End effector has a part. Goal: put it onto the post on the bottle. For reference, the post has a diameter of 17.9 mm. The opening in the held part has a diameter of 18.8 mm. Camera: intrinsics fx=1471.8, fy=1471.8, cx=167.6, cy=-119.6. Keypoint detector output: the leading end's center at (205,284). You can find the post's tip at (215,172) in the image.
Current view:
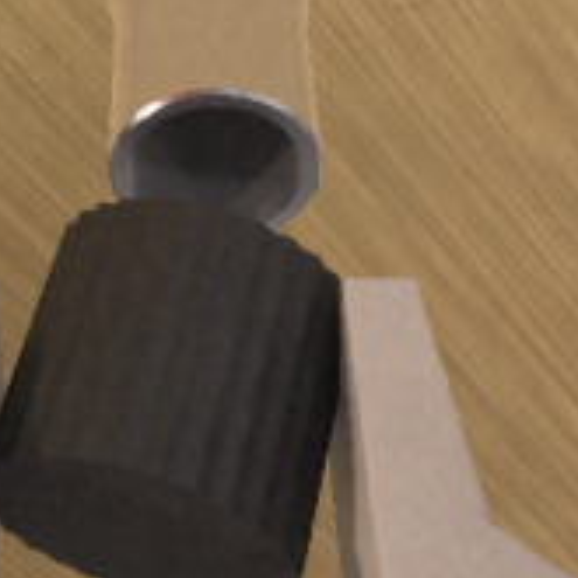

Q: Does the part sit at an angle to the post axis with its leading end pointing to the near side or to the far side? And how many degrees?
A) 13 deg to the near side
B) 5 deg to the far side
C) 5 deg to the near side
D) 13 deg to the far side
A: A
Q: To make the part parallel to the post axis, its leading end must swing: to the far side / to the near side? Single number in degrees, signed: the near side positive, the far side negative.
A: -13
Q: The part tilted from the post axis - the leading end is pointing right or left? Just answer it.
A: right
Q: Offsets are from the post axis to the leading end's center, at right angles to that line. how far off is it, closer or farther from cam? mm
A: closer, 1.5 mm
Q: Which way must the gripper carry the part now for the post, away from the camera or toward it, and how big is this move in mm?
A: Away from the camera, 1.5 mm.
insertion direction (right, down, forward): [0.00, -0.54, 0.84]
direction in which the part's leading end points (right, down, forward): [0.27, -0.70, 0.66]
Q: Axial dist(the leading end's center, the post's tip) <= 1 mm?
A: no
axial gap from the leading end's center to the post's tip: 13.4 mm
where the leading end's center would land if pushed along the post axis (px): (201,159)
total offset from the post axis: 1.9 mm
